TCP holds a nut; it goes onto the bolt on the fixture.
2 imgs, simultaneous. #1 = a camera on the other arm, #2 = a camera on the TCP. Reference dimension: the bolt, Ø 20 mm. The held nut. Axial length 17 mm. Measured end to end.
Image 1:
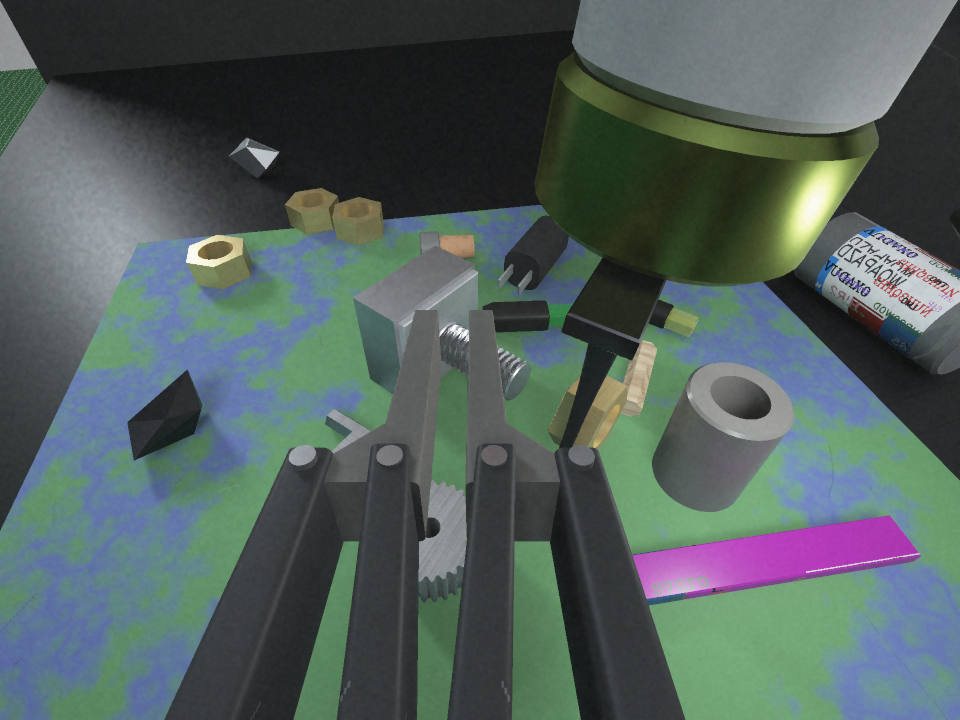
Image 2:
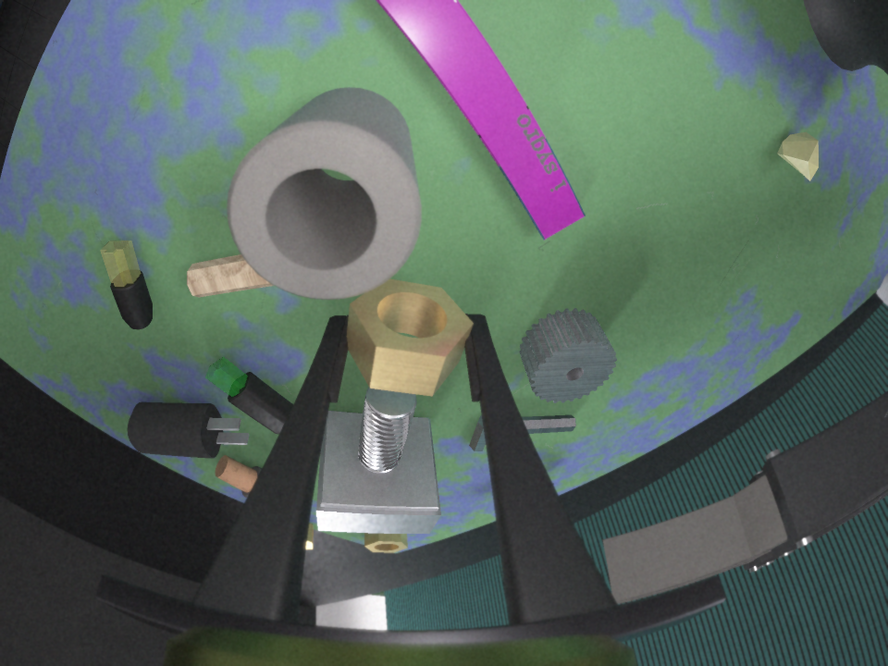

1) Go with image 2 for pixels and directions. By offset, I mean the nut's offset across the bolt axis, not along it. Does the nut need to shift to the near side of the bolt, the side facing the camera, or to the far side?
far
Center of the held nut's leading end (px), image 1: (570, 405)
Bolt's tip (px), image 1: (519, 382)
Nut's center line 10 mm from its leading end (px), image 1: (591, 417)
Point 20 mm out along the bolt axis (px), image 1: (556, 404)
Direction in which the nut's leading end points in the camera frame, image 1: [-0.78, -0.45, 0.43]
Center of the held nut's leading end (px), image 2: (403, 354)
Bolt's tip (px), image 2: (391, 396)
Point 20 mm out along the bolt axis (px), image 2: (399, 359)
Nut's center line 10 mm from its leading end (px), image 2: (408, 331)
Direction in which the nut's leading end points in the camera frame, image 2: [-0.23, 0.74, 0.63]
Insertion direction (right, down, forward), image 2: [-0.23, 0.74, 0.63]
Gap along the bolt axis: 26.3 mm
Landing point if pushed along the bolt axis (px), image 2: (391, 404)
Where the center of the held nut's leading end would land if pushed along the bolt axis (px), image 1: (520, 376)

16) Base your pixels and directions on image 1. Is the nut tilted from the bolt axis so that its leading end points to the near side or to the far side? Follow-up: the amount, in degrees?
0 deg
